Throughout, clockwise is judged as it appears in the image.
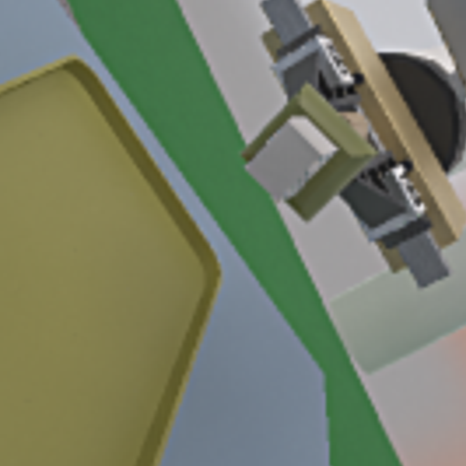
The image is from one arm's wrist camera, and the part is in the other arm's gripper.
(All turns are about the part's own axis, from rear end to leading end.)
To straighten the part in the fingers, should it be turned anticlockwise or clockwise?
Clockwise
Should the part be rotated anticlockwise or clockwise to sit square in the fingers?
Clockwise
